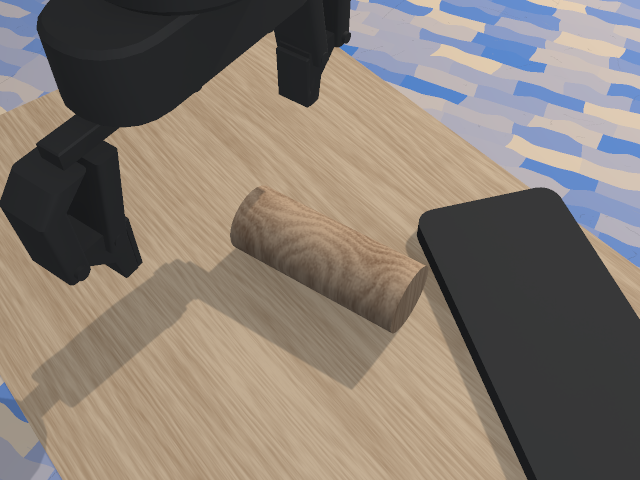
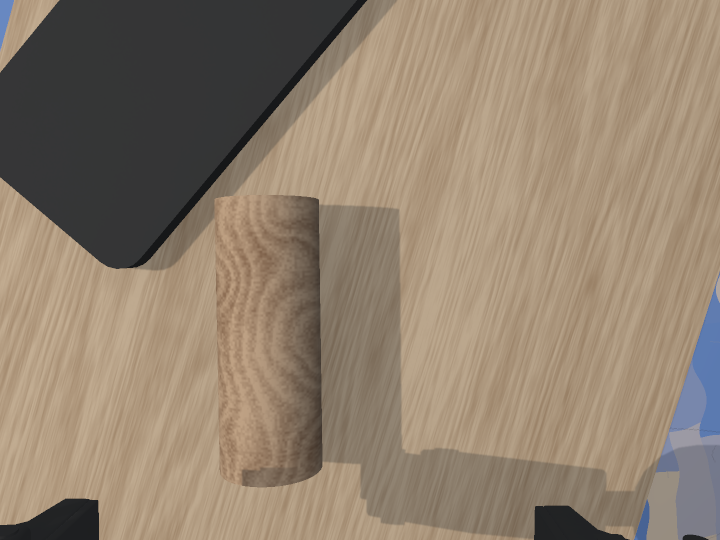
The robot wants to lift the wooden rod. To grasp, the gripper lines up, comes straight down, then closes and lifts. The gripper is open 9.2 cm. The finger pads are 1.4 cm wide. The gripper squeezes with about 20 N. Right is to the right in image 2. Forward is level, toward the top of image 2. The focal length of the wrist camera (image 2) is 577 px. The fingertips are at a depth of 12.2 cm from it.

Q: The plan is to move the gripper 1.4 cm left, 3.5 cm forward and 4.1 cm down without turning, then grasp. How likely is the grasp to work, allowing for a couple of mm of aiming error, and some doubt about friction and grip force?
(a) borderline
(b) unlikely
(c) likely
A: c
